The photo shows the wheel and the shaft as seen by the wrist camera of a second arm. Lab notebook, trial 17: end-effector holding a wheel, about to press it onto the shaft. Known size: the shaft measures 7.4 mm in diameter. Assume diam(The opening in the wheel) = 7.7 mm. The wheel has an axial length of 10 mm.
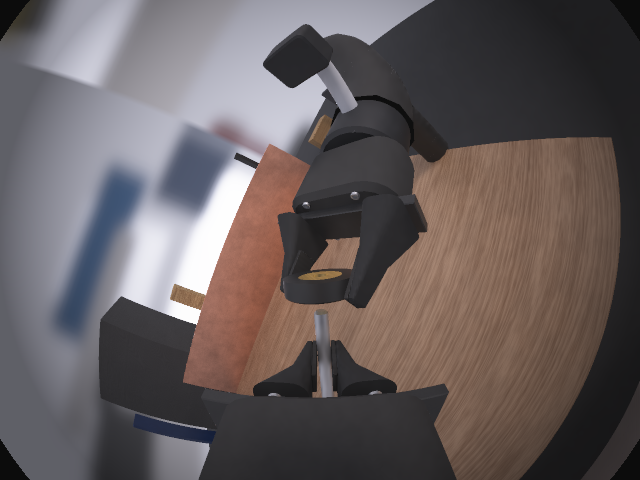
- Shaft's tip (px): (320, 310)
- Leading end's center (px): (322, 293)
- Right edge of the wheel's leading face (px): (358, 289)
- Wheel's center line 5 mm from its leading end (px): (321, 283)
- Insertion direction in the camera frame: [0.08, 1.00, 0.00]
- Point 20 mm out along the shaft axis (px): (317, 272)
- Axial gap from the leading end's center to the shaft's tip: 8 mm
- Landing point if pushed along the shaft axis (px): (323, 308)
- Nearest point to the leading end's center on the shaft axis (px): (319, 294)

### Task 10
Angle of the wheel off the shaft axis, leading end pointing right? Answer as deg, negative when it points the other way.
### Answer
1

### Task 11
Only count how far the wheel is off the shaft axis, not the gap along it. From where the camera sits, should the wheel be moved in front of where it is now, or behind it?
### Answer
in front

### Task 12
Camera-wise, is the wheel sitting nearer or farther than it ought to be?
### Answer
farther

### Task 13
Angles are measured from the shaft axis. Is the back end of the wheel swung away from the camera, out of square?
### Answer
No

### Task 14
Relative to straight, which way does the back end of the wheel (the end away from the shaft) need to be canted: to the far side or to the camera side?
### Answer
Far side
